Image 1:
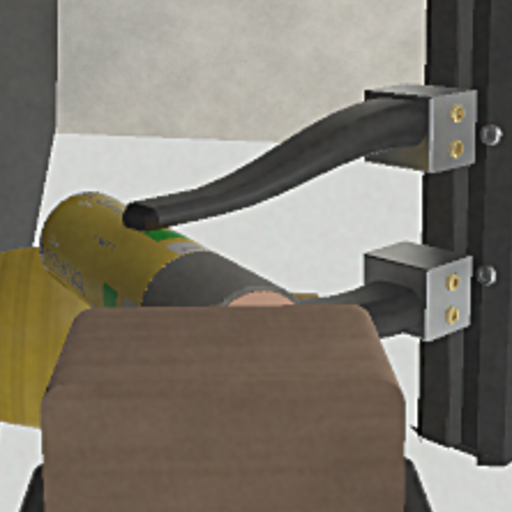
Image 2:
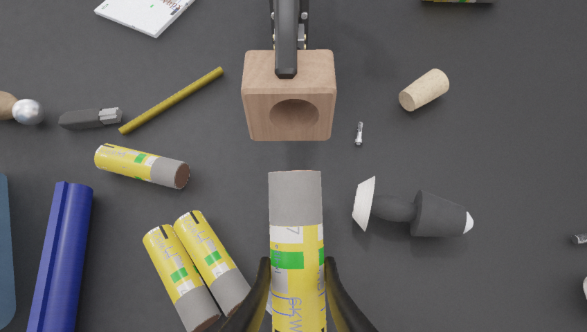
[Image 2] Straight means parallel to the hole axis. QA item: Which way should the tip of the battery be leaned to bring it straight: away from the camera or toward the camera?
The tip should be leaned 28° away from the camera.

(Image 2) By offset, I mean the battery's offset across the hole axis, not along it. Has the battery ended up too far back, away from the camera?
No

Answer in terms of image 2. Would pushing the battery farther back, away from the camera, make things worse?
No

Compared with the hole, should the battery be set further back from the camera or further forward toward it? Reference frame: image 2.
Further back

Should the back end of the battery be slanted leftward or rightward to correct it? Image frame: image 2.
It should be slanted leftward.
